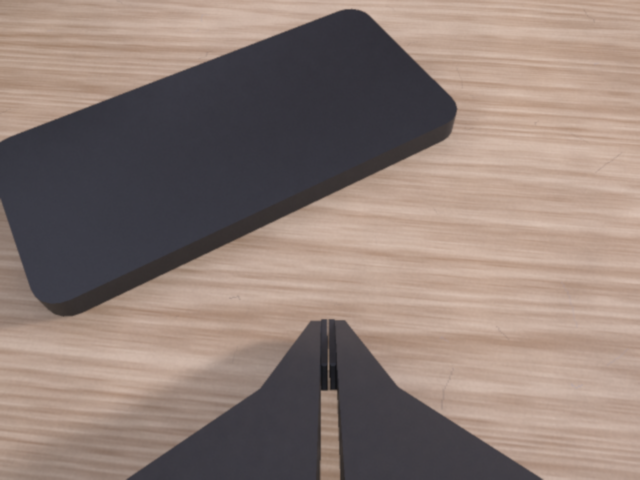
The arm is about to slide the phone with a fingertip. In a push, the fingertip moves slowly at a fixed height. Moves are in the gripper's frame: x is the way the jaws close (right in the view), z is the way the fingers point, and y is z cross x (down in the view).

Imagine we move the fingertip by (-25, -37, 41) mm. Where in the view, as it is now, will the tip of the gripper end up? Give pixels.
(244, 165)

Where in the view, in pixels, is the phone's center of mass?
(230, 138)

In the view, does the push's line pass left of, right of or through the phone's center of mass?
Through it

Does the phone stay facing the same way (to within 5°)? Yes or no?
Yes

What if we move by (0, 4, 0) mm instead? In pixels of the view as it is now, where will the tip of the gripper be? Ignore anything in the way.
(328, 342)

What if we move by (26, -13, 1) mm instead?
(433, 279)
